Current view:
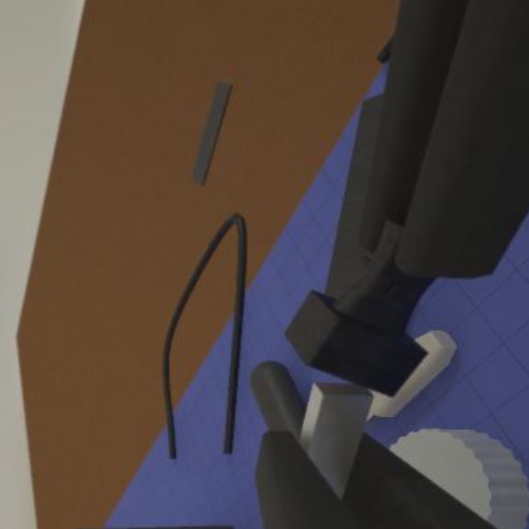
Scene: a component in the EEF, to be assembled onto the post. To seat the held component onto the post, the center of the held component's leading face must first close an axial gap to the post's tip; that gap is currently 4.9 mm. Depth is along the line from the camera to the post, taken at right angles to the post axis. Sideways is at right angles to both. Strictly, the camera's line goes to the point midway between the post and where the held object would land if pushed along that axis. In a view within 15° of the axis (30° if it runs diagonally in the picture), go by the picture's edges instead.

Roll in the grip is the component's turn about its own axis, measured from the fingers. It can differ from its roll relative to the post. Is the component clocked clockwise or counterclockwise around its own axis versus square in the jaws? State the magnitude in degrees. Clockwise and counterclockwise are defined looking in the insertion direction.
0 degrees

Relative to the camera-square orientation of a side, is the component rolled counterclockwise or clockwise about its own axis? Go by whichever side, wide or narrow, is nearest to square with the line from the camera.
counterclockwise

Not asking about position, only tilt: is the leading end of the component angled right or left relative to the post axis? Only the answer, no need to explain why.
left

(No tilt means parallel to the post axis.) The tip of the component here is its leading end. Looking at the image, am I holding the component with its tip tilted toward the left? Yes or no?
Yes

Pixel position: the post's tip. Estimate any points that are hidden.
(343, 389)

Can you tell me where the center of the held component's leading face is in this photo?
(336, 364)

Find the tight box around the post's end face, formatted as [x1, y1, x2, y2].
[313, 382, 374, 395]

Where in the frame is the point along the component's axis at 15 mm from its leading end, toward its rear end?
(384, 295)

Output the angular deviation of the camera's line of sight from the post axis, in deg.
66 degrees

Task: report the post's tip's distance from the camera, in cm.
12.5 cm

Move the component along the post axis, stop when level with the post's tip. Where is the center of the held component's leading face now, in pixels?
(330, 386)
